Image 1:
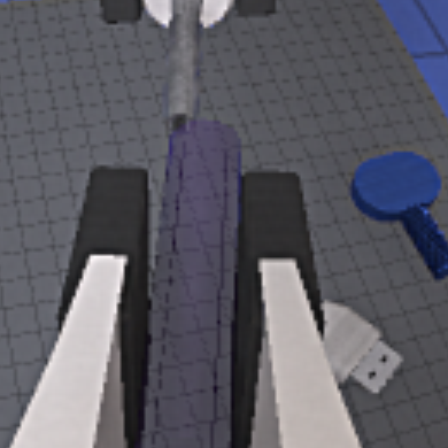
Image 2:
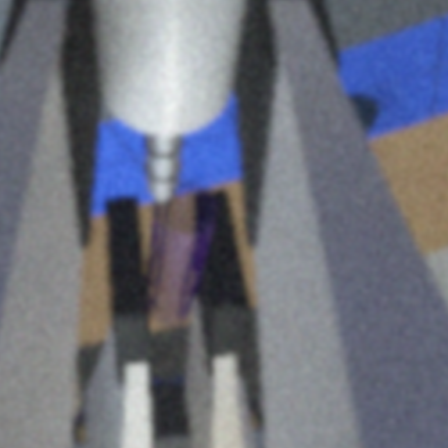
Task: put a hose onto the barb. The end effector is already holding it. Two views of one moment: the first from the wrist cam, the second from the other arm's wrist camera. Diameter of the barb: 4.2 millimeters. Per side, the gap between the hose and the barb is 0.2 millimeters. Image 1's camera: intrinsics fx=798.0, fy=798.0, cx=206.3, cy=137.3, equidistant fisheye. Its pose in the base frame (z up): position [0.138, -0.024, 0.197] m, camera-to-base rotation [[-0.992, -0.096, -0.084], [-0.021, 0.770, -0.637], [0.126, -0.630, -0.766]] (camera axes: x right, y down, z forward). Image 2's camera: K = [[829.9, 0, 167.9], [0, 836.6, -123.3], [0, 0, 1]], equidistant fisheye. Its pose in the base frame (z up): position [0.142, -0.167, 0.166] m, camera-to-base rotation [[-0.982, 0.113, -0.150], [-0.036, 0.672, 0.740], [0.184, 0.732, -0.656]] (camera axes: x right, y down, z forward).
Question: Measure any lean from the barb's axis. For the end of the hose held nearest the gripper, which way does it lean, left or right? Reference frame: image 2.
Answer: left

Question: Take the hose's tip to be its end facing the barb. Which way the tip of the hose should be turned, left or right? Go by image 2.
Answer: It should be turned to the left.

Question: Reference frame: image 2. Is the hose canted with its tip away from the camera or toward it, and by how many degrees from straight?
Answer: Tip away from the camera, 3°

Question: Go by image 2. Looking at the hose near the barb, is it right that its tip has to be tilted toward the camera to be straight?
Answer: Yes

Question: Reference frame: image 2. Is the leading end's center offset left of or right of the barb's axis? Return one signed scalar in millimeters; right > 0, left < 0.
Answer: 3

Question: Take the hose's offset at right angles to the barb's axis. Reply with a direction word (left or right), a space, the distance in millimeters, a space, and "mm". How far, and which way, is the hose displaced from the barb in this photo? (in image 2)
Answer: right 3 mm

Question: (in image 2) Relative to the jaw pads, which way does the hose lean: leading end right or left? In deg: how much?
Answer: 2 degrees right

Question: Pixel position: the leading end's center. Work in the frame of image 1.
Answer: (205, 144)

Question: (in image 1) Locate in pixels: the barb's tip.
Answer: (180, 124)

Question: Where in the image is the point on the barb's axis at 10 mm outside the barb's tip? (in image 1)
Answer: (176, 198)

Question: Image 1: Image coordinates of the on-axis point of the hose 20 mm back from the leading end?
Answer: (193, 309)

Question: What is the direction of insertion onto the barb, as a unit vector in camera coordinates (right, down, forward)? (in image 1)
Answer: [0.01, -0.72, 0.69]

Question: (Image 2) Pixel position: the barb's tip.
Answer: (162, 187)

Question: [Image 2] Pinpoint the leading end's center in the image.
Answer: (185, 205)

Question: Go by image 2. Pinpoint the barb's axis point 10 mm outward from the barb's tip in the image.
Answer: (160, 221)

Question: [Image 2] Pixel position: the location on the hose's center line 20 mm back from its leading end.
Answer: (174, 269)

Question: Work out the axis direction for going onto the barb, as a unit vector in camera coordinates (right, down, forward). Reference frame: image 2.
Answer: [0.02, -0.72, -0.69]

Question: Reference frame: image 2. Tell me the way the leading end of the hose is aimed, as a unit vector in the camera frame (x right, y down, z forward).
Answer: [0.06, -0.75, -0.66]

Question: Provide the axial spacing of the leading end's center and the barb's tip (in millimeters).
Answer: 4

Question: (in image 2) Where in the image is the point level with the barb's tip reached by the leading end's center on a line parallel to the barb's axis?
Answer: (186, 192)

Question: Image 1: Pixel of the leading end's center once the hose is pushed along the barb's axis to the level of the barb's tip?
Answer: (206, 119)

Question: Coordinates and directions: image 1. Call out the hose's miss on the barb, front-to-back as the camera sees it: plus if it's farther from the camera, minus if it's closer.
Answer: -1 mm
